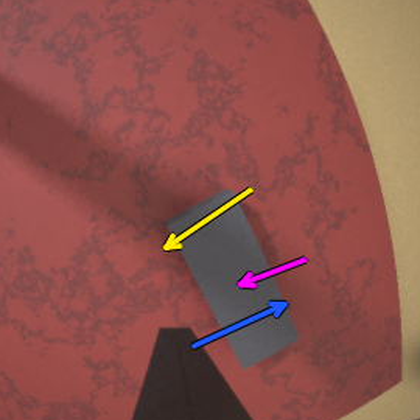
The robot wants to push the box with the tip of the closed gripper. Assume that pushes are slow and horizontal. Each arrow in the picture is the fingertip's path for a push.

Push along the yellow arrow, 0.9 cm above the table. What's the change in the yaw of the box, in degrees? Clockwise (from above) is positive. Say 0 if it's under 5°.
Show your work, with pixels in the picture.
The push goes from (250, 189) to (166, 247).
In the picture, it goes mostly left.
The center of mass is at (236, 283).
The push's line passes above the center of mass.
Pushing left, above the center of mass, turns it counterclockwise.
Answer: -43
